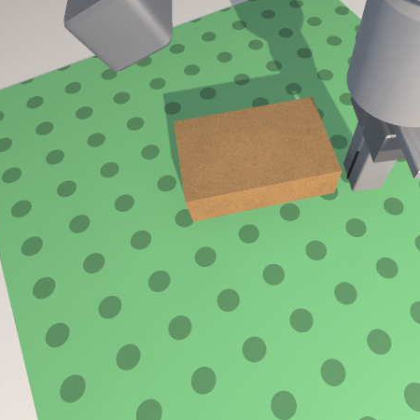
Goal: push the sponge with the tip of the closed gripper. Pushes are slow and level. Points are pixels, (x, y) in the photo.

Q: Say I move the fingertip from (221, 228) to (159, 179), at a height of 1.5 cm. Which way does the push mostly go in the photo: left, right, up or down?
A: left

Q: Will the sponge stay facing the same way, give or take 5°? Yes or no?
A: No
